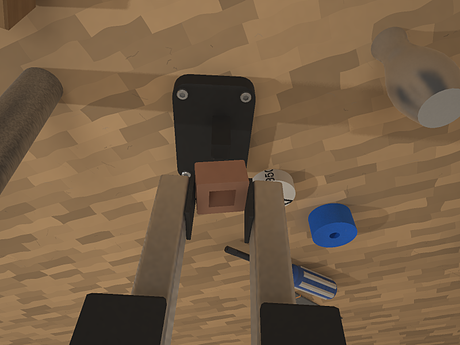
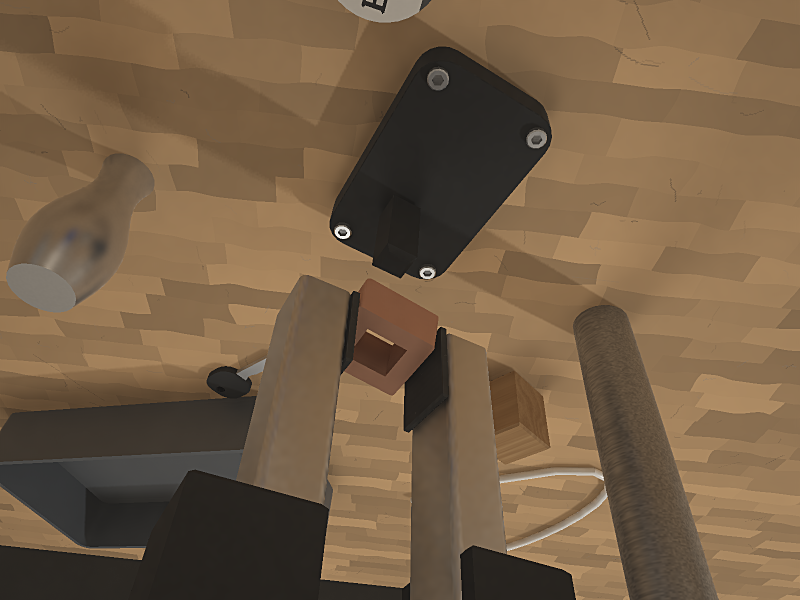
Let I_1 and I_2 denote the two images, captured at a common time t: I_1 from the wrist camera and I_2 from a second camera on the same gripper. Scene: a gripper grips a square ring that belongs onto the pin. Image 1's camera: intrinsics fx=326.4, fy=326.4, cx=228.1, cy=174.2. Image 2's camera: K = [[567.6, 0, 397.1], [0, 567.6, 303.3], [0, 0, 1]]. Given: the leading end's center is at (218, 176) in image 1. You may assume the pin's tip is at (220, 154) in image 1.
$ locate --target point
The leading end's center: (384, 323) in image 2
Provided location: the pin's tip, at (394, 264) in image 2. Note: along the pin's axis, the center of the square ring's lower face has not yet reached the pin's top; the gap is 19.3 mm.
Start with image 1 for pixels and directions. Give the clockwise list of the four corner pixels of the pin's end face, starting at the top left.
(214, 148), (227, 149), (227, 159), (213, 158)

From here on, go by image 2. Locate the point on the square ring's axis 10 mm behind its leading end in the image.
(378, 348)

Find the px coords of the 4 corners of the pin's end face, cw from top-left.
(389, 251), (410, 261), (398, 276), (378, 267)

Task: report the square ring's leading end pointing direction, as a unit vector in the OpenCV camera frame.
[0.15, -0.59, 0.79]

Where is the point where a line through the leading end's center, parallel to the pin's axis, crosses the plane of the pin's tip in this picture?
(390, 274)

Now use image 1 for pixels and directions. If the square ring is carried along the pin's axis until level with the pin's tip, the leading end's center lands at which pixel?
(219, 148)

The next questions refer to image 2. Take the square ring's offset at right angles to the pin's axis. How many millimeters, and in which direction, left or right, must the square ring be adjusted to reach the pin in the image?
1 mm, right

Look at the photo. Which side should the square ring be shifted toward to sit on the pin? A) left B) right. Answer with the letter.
B

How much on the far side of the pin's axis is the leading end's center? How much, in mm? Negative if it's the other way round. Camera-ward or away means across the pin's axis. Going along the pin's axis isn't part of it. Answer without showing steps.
+4

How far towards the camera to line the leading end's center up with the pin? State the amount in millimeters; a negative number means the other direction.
+4

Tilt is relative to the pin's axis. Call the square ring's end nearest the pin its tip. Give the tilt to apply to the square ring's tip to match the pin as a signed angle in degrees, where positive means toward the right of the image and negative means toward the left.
-5°

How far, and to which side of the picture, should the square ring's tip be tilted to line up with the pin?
5° to the left

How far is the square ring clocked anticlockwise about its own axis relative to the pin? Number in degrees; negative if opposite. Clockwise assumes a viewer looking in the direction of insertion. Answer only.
0

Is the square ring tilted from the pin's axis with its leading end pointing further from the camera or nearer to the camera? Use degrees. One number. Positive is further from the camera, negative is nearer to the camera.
+6

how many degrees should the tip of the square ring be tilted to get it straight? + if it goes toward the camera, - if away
+6°
